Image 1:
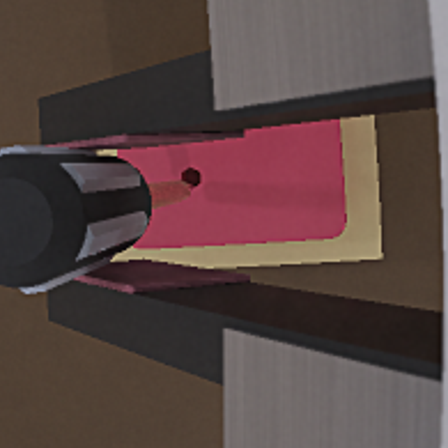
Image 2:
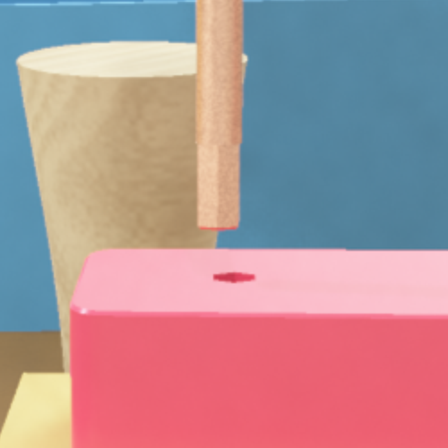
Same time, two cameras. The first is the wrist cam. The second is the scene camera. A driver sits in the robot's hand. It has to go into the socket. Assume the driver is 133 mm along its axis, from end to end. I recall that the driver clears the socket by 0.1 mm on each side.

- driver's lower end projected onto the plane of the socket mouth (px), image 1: [184, 187]
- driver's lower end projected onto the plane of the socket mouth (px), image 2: [218, 281]
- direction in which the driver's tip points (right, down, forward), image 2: [0.01, 0.99, 0.16]
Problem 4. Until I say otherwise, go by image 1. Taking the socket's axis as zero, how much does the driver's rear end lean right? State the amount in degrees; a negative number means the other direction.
-1
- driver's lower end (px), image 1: [180, 190]
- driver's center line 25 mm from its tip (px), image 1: [163, 193]
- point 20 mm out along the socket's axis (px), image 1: [179, 188]
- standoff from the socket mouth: 6.5 mm
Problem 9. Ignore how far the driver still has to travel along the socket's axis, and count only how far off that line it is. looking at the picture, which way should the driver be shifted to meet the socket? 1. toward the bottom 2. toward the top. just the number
2
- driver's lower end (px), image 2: [218, 227]
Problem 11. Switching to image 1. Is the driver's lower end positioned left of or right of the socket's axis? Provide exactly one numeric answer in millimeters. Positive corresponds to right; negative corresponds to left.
-1.6
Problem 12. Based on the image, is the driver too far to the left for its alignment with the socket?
Yes
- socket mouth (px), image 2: [234, 277]
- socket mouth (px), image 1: [191, 178]
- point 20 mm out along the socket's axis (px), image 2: [235, 110]
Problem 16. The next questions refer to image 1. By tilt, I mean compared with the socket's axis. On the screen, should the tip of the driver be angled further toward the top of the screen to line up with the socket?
Yes
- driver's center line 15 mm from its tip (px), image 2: [219, 100]
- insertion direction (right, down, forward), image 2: [0.02, 0.97, 0.26]
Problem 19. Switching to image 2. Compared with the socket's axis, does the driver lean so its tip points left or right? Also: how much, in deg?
0°
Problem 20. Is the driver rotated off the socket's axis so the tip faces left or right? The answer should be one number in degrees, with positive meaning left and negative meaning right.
0
